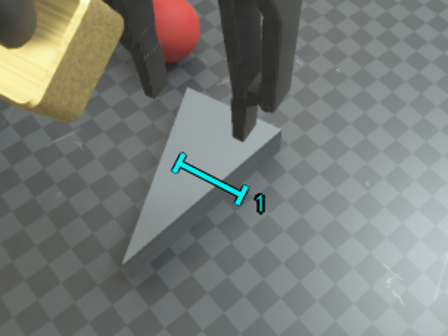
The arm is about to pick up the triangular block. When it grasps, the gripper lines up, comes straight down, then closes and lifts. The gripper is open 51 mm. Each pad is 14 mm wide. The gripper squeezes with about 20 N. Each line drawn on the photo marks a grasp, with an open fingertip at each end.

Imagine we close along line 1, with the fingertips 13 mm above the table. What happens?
A finger hits the triangular block on the way in.
